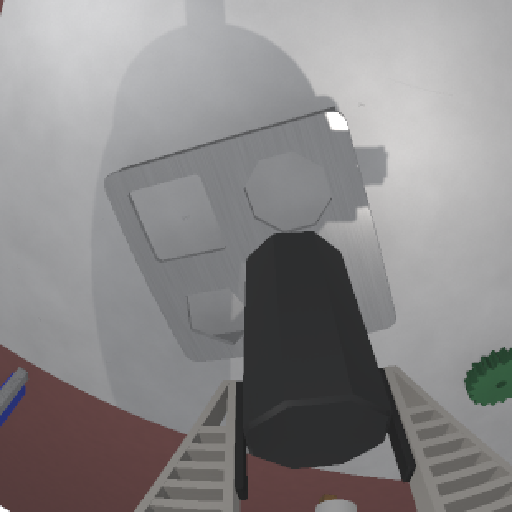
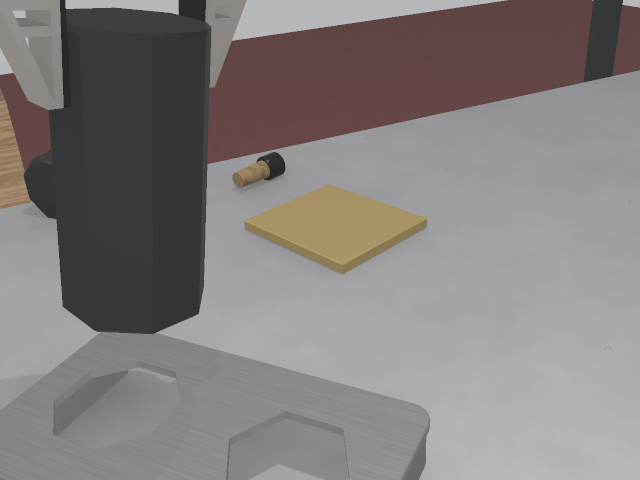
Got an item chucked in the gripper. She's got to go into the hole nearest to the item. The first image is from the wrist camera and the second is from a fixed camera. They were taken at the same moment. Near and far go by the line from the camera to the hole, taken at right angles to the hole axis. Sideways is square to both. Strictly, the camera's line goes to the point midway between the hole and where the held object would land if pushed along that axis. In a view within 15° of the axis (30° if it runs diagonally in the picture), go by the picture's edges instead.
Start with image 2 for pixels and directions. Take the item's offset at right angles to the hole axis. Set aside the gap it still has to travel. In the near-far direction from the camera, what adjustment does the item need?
Move it farther from the camera.

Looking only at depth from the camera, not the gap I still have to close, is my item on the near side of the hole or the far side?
It's on the near side.

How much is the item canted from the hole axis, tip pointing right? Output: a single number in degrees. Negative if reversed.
-9

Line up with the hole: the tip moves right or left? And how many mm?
left, 12.1 mm
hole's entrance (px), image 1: (287, 193)
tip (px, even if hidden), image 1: (294, 269)
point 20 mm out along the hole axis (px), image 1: (284, 209)
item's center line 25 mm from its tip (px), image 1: (300, 310)
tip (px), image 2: (136, 299)
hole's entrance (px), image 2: (117, 401)
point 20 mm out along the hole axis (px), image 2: (105, 352)
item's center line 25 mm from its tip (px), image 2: (135, 221)
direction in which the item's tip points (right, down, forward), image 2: [-0.10, 0.90, 0.43]
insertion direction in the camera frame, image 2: [0.05, 0.88, 0.46]
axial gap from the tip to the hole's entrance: 43.3 mm
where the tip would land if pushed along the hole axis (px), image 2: (160, 414)
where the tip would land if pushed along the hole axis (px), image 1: (298, 224)

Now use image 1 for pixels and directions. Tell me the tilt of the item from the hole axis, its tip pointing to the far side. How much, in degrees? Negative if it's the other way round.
-4

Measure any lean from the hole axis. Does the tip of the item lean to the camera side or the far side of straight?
It leans to the camera side, by 4°.

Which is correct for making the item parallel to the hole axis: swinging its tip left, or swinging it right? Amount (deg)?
right, 8 degrees

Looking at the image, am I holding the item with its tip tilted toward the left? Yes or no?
Yes
